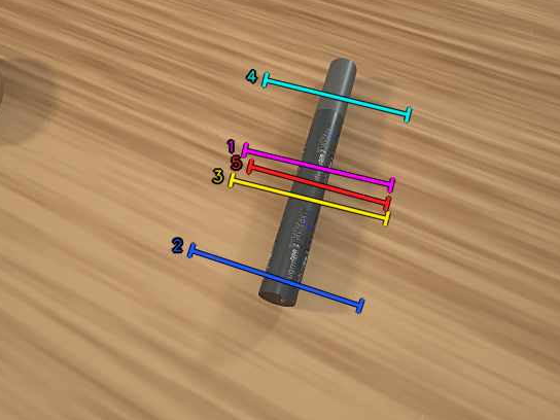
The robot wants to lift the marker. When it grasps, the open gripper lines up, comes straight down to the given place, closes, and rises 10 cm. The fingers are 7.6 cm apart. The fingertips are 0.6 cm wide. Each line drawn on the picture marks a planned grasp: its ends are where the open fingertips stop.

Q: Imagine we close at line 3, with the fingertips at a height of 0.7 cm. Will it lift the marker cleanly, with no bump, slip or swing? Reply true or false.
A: true
